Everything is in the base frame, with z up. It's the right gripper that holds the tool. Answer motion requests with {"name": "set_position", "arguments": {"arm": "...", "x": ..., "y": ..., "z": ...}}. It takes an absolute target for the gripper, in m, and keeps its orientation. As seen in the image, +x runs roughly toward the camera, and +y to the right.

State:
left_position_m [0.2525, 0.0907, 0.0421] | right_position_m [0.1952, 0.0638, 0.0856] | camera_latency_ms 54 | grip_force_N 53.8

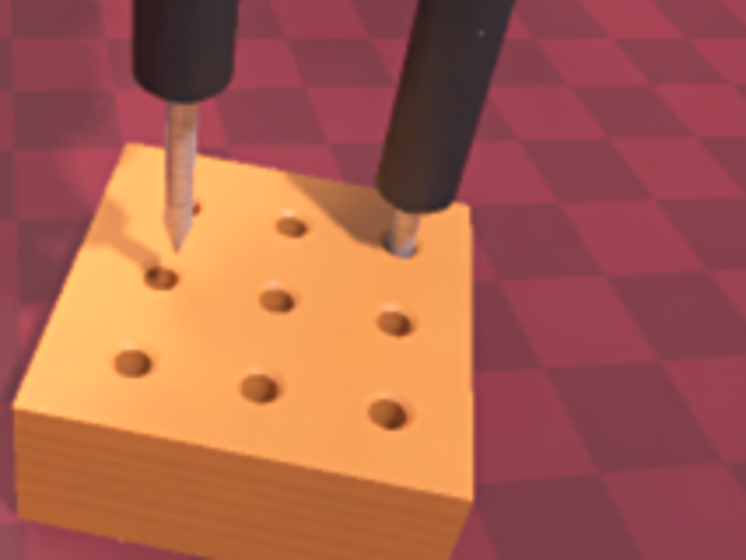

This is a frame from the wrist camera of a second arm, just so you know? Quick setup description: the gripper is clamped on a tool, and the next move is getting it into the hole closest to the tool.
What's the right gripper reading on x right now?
0.1952

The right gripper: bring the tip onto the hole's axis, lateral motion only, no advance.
{"name": "set_position", "arguments": {"arm": "right", "x": 0.1945, "y": 0.0617, "z": 0.0856}}
